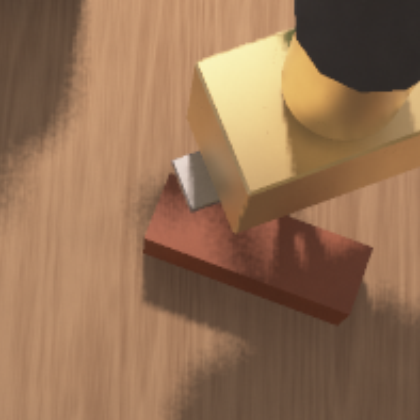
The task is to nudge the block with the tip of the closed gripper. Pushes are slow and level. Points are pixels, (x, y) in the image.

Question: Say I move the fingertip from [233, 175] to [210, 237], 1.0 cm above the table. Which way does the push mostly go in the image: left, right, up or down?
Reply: down

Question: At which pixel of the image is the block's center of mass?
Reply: [255, 250]

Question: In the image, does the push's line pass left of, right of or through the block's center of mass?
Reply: Left of it

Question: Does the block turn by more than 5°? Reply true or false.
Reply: true
